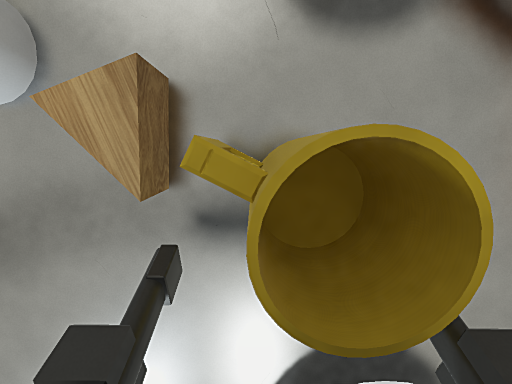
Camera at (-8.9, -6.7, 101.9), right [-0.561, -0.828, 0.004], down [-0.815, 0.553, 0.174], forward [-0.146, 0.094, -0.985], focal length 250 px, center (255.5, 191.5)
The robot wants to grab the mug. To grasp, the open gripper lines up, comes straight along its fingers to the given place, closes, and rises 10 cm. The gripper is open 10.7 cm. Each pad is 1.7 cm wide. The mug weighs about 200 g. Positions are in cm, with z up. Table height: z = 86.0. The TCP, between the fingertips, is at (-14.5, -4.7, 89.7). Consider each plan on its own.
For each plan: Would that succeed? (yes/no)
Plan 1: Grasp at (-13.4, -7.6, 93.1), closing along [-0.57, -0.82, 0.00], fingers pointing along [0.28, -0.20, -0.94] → yes
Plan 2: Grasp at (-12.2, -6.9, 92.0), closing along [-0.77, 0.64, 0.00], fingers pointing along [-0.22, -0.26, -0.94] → yes
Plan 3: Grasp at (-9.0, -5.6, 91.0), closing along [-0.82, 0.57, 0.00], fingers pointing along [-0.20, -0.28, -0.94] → yes
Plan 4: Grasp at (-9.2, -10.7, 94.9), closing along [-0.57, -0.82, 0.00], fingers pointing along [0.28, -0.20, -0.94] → no
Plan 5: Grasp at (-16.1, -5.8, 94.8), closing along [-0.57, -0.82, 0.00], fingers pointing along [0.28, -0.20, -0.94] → no
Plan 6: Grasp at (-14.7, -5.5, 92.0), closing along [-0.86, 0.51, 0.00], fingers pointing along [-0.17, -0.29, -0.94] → no
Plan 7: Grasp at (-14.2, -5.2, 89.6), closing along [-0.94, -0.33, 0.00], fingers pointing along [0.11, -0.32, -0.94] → no
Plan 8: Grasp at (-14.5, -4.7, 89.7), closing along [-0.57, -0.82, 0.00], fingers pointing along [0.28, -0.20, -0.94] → no
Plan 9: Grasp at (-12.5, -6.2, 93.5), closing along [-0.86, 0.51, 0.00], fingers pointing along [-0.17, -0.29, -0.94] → yes
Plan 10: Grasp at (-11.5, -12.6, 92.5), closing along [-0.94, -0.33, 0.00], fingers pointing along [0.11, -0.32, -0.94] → no
